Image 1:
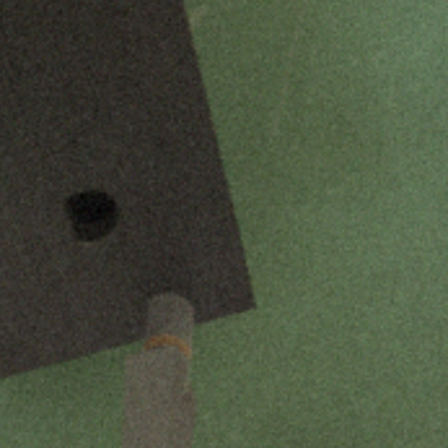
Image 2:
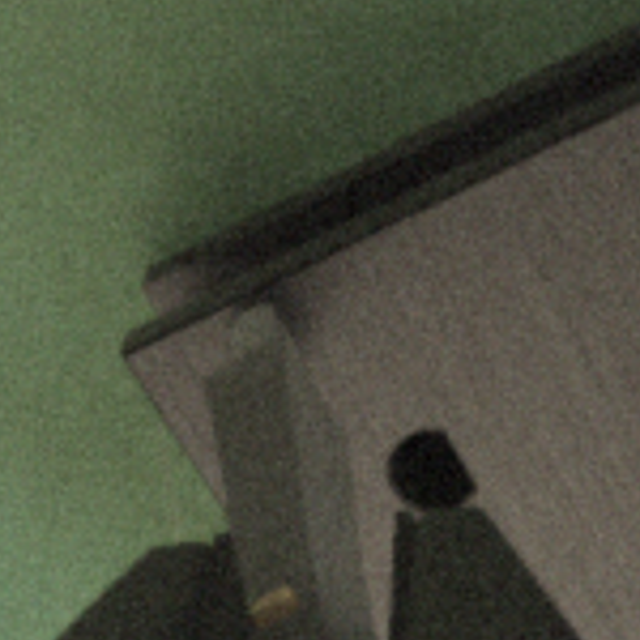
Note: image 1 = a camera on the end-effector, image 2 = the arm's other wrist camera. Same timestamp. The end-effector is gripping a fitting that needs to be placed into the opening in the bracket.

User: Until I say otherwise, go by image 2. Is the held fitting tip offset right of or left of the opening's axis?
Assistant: left
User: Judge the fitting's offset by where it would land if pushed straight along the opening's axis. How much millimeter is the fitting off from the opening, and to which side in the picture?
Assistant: 13.2 mm to the left
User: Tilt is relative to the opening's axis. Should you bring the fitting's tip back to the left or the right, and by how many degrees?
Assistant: The right, 7.2°
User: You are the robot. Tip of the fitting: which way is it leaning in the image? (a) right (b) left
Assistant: b
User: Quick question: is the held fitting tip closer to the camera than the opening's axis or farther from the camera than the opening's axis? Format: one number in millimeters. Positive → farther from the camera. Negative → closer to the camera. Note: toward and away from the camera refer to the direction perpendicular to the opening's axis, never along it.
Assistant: -9.6
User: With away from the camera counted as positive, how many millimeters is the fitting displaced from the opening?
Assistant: -9.6 mm
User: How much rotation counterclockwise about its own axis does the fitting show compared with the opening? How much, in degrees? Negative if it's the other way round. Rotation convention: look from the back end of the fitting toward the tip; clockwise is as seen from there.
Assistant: 1.6
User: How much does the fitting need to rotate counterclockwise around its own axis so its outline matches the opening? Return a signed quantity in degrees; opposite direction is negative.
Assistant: -1.6
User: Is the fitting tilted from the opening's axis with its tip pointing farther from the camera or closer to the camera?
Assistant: farther
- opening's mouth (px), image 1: [89, 218]
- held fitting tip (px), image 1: [168, 312]
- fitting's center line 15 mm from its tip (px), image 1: [161, 396]
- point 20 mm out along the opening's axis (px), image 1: [99, 325]
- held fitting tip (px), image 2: [267, 343]
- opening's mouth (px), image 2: [434, 471]
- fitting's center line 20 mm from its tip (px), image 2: [283, 456]
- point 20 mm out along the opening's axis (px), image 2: [431, 614]
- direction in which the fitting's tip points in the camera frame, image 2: [-0.13, -0.38, 0.91]
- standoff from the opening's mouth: 0.8 mm
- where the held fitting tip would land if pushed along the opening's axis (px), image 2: [268, 338]
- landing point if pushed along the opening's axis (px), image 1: [167, 308]
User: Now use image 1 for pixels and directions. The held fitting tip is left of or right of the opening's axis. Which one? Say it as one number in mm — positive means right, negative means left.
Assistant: 7.8
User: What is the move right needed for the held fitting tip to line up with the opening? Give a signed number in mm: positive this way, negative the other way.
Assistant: -7.8
